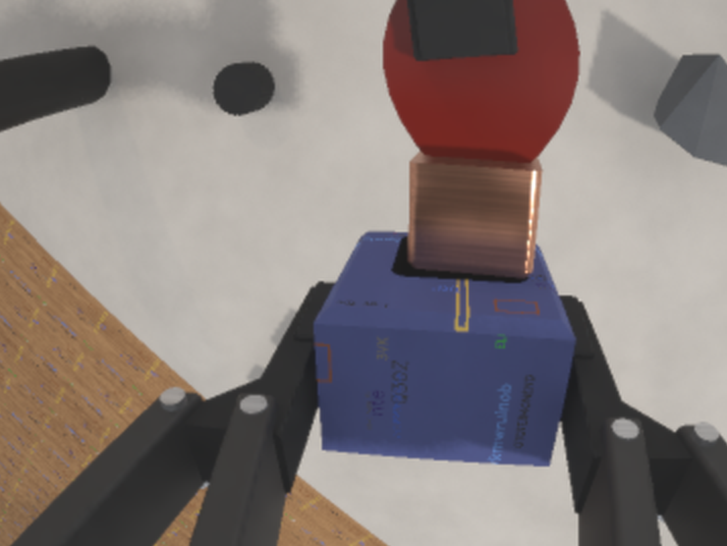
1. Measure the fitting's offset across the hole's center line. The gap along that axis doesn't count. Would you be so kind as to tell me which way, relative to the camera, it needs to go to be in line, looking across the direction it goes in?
Away from the camera
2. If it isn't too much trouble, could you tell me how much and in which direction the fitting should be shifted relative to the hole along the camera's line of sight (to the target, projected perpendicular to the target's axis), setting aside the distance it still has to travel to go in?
4 mm away from the camera
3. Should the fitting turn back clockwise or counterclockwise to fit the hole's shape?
counterclockwise
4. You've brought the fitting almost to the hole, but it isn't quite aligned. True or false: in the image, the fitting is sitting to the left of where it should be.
False
